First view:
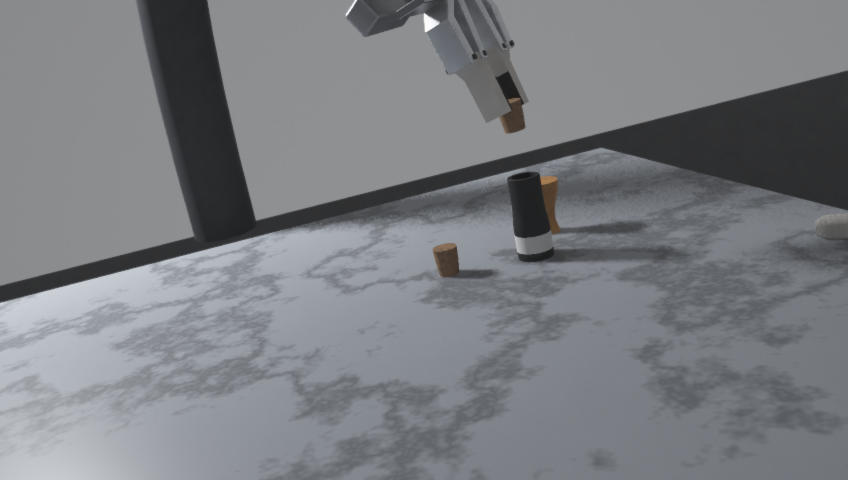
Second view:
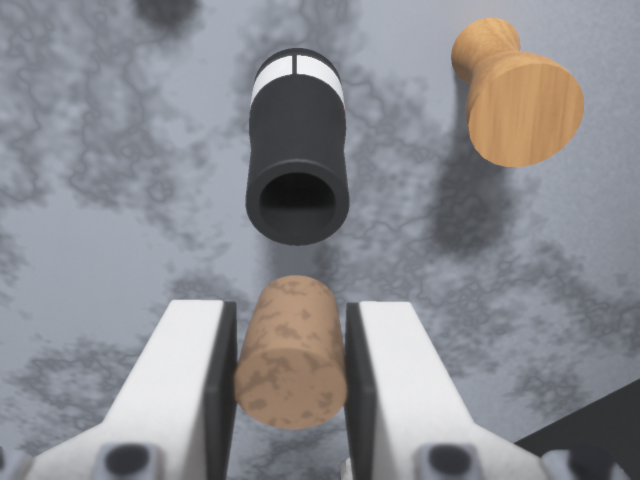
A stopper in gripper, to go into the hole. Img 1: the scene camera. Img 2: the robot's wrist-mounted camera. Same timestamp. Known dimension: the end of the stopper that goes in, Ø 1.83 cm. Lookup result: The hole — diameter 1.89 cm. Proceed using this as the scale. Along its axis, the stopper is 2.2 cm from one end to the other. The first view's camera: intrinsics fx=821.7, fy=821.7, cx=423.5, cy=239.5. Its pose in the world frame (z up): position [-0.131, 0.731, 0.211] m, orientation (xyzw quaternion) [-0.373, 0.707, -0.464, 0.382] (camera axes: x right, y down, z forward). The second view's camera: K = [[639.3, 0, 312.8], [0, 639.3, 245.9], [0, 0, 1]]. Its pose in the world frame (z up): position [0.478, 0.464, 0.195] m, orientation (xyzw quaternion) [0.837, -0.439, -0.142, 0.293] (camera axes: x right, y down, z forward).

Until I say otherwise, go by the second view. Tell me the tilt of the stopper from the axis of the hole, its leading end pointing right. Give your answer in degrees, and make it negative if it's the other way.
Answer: 3.4
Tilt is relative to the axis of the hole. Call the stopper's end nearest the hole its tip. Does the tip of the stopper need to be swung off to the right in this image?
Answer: No.
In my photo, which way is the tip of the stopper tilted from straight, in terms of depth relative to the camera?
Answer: Away from the camera
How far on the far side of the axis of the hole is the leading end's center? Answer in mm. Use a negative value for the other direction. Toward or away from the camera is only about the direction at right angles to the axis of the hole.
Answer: -0.1
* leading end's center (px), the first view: (515, 130)
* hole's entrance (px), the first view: (523, 175)
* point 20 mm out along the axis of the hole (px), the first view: (518, 150)
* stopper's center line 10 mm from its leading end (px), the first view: (511, 117)
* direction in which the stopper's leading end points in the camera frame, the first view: [0.29, 0.91, 0.28]
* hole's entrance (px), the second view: (297, 205)
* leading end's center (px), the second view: (297, 307)
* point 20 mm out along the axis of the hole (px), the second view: (297, 257)
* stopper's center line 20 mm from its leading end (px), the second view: (290, 380)
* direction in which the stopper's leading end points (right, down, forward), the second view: [0.04, -0.55, 0.83]
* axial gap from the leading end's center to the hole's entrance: 36.1 mm
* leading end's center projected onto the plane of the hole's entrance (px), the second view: (297, 205)
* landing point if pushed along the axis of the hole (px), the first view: (523, 175)
